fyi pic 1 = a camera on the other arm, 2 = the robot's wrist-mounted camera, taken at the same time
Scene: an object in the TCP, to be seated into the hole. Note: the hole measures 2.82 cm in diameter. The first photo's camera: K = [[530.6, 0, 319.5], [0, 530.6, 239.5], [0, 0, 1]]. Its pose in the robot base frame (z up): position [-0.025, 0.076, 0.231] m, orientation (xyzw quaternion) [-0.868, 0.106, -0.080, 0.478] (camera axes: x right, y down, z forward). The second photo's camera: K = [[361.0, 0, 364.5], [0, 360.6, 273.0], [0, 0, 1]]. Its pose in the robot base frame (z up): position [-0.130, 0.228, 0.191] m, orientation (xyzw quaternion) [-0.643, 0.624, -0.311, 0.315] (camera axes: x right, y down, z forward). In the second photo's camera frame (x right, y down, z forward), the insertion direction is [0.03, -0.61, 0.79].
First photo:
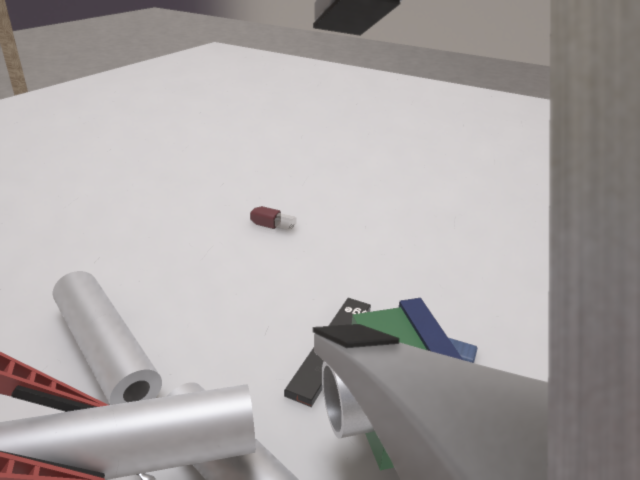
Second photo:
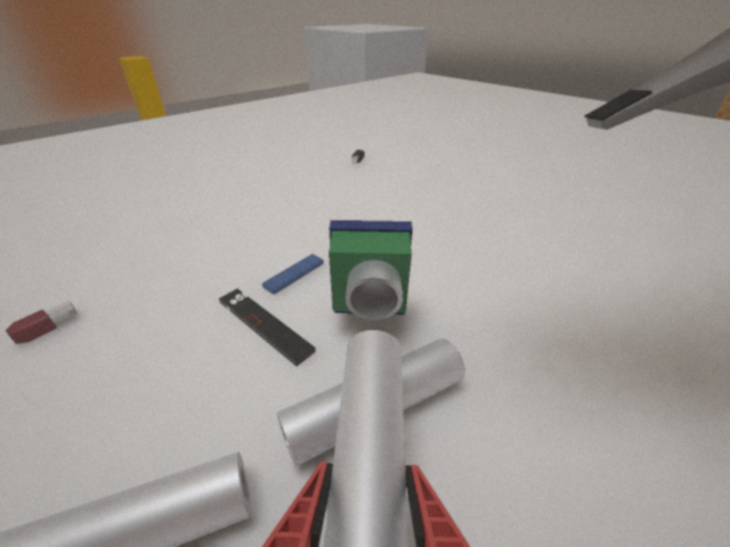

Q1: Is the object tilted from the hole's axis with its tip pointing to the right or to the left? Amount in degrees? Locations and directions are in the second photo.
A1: right, 1 deg
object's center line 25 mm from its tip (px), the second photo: (372,391)

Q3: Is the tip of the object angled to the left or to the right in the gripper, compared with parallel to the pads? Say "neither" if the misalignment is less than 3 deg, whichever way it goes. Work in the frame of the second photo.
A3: neither
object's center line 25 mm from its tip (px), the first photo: (190,428)
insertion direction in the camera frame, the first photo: [0.96, -0.11, 0.24]
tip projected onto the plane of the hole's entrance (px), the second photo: (374,302)
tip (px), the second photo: (373,349)
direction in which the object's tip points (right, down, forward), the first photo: [0.97, -0.09, 0.22]
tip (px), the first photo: (251,417)
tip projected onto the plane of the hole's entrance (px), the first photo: (331,402)

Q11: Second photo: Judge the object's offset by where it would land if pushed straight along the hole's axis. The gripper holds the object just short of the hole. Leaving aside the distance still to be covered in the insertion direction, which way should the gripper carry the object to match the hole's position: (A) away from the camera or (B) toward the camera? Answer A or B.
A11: B
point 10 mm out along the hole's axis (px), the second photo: (373,311)
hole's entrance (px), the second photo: (373,299)

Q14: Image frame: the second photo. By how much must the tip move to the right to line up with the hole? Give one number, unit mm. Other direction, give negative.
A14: -0.2

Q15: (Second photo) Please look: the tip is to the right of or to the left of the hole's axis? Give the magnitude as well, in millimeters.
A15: right, 0.2 mm
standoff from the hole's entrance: 35.3 mm
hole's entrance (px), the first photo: (331,398)
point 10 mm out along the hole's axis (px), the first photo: (309,402)
